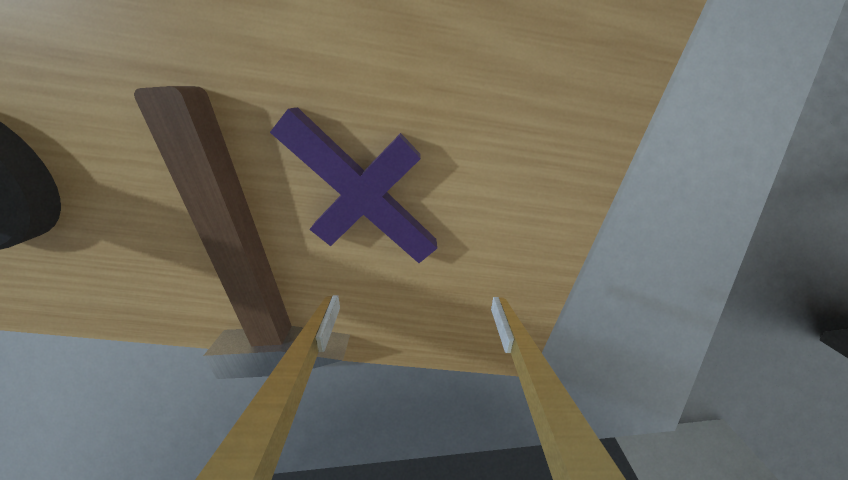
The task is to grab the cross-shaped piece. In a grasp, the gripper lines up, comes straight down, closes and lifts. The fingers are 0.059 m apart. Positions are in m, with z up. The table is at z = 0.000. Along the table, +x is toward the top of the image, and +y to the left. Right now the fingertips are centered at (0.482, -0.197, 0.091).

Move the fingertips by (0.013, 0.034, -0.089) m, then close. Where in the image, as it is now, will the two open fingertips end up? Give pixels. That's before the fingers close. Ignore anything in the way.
(316, 194) and (409, 196)

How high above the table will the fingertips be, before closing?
0.002 m

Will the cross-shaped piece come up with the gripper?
Yes.

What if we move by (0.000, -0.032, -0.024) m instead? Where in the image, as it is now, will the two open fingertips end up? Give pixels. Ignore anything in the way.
(422, 266) and (549, 267)

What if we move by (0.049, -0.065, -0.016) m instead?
(512, 161) and (673, 165)
